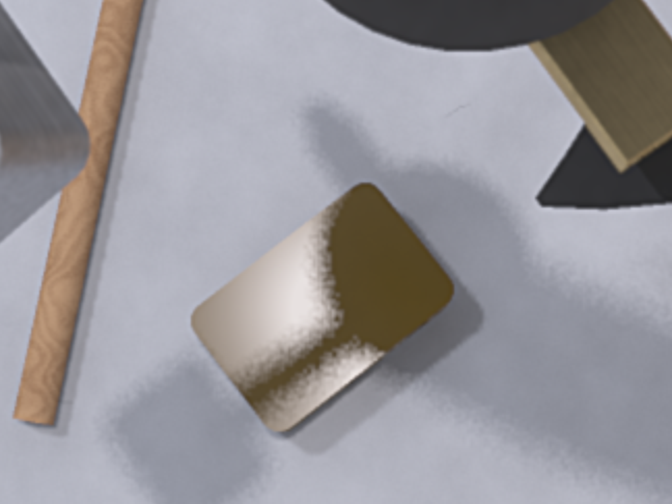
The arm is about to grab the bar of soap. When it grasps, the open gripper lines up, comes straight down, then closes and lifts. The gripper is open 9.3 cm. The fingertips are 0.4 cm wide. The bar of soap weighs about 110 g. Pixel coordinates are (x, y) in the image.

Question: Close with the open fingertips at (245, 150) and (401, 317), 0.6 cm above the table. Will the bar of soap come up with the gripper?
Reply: No.
